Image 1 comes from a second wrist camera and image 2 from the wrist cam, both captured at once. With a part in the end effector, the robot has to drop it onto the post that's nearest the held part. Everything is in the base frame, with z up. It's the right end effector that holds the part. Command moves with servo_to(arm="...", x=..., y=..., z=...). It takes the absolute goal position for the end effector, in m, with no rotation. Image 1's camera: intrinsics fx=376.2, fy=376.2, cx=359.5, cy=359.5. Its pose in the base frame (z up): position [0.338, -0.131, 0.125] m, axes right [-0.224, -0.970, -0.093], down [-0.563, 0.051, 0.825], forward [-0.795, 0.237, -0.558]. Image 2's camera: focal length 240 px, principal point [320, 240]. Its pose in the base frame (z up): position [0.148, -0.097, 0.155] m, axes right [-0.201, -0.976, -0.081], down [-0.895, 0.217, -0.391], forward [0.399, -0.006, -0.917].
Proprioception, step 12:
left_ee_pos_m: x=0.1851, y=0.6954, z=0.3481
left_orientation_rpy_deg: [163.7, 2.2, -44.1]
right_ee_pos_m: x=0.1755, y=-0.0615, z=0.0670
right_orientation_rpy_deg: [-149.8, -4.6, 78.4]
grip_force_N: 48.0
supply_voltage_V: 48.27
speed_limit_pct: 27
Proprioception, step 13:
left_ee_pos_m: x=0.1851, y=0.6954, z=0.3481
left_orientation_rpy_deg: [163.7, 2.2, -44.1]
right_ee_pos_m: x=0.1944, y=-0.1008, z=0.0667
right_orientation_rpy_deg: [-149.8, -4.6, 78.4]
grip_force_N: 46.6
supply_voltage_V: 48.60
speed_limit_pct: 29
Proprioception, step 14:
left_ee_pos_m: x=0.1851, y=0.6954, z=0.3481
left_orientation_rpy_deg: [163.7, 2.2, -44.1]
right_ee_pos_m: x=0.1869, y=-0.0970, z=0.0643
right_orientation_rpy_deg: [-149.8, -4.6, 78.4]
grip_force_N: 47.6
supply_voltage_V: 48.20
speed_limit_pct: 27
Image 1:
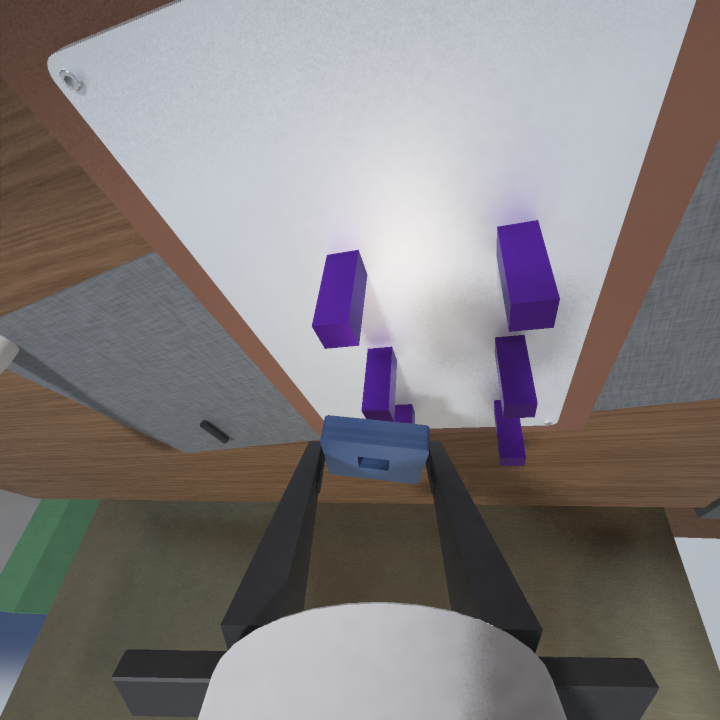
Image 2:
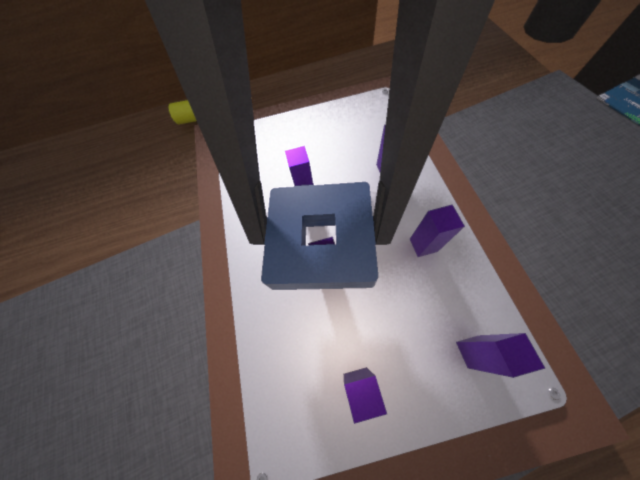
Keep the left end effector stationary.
servo_to(arm="left", x=0.1851, y=0.6954, z=0.3481)
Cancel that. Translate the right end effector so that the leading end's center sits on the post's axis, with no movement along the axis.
servo_to(arm="right", x=0.1862, y=-0.0970, z=0.0643)
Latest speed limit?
27%
